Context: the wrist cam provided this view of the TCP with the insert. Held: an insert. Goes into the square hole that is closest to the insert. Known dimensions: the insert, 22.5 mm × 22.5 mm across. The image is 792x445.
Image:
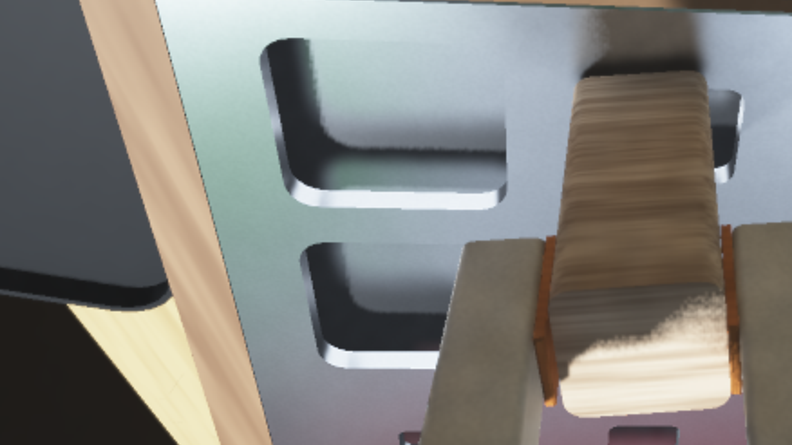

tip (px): (644,129)
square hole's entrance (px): (674,137)
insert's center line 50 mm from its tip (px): (642,346)
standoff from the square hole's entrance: 3.9 mm
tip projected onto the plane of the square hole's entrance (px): (644,114)
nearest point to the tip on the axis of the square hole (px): (675,153)
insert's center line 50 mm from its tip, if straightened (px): (649,386)
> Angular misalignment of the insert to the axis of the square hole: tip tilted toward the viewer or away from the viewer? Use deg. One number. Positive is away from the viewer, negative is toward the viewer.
9
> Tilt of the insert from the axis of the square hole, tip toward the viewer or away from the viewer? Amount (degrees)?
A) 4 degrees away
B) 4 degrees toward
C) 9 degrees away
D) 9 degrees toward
C
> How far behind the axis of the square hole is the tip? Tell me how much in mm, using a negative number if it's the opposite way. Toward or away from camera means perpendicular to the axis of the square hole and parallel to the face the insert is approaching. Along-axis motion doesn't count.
-5.9
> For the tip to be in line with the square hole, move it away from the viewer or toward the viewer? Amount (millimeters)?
away, 5.9 mm
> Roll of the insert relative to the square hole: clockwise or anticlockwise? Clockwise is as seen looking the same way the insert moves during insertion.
anticlockwise
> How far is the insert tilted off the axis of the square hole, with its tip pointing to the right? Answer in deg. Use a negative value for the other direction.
1
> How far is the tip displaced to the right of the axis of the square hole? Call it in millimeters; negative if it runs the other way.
-5.1
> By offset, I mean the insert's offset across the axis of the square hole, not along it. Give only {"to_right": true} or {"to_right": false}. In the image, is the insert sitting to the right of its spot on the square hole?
{"to_right": false}
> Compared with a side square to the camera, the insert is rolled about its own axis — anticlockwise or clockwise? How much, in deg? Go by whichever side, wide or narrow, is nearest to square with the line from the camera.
anticlockwise, 5 degrees
